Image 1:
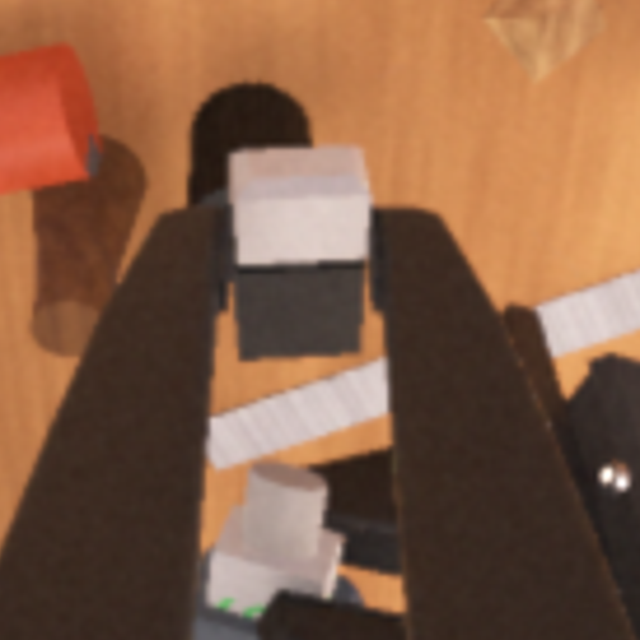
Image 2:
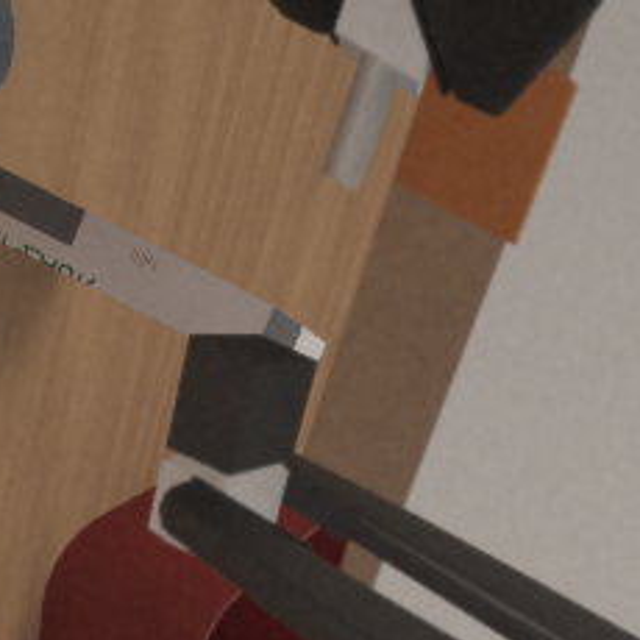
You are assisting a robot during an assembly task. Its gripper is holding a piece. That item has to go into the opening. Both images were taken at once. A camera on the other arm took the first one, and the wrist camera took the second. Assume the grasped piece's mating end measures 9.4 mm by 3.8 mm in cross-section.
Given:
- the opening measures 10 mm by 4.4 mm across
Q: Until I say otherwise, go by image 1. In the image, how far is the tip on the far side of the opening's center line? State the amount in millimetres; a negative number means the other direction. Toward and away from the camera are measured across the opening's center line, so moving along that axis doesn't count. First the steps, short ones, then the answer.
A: Image 1: tip at x=288, y=475, opening at x=296, y=333
Image 2: tip at x=338, y=182, opening at x=257, y=348
Let g be the gap along the axis, d the offset away from image 1's camera, and s the offset to the right in image 1
s ≈ -0.6 mm
In image 1 it looks 16.4 mm out along the axis: 0.71 g - 0.7 d = 16.4
In image 2 it looks 18.8 mm out along the axis: 0.97 g + 0.08 d - 0.21 s = 18.8
Solving: g = 19.5 mm, d = -3.6 mm
So: -3.6
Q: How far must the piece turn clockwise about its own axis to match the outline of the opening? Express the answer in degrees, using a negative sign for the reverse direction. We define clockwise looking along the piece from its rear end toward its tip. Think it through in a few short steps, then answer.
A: Across its tip, its midline runs from x=252, y=465 to x=324, y=485
Matched to the opening, that would run from x=250, y=475 to x=325, y=475
So it's rolled about 22° counterclockwise
So: 22
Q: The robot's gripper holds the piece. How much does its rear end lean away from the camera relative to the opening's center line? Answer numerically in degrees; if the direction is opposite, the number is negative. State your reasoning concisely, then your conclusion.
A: Tip at x=288, y=475
20 mm back along its center line: x=271, y=588
If it were straight, that would be at x=286, y=581
The difference has a component of 8.0 px toward the camera
At about 6.65 px/mm, that's 8.0 / 6.65 = 1.2 mm
Its rear end leans asin(1.2 / 20) = 3° that way, so its tip points away from the camera
So: -3
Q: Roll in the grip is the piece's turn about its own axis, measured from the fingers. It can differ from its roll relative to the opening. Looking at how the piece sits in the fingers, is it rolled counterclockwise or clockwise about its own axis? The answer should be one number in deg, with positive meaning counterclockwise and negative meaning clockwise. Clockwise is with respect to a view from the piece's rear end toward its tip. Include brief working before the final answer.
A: Across its tip, its midline runs from x=252, y=465 to x=324, y=485
Square in the fingers, that would run from x=250, y=475 to x=325, y=475
So it's rolled about 22° counterclockwise
So: 22
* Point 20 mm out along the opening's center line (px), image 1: x=294, y=454
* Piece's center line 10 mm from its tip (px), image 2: x=373, y=84
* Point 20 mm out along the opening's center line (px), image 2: x=303, y=160
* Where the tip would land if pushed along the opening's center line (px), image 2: x=292, y=362
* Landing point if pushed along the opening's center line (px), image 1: x=290, y=357
